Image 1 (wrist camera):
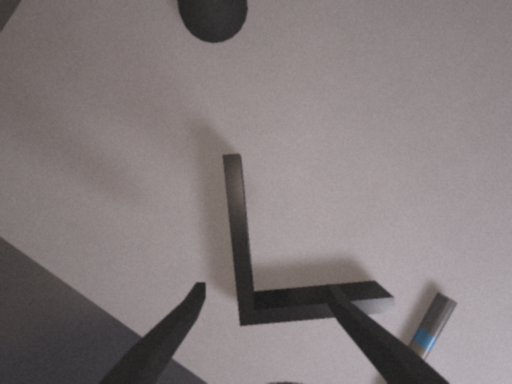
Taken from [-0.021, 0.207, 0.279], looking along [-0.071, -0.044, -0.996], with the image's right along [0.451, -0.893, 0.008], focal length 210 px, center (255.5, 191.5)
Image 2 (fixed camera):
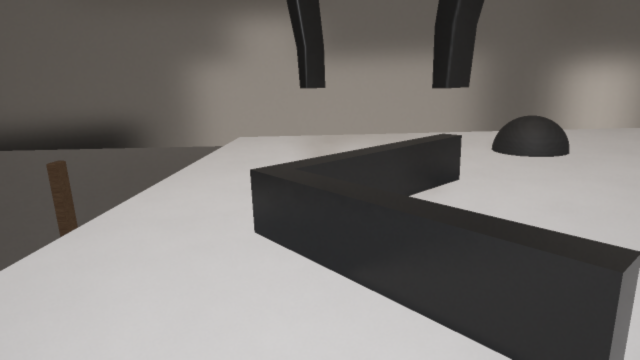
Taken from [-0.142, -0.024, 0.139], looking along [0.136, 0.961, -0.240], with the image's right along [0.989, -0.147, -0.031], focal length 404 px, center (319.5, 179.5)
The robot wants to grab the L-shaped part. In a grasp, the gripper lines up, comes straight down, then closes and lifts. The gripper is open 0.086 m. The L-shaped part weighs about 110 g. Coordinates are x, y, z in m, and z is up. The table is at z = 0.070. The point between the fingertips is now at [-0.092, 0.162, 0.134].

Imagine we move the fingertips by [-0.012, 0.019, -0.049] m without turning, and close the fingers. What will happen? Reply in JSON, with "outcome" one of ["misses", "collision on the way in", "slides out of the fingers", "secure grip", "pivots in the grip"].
{"outcome": "secure grip"}

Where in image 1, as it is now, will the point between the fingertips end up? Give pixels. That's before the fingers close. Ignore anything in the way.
[239, 265]
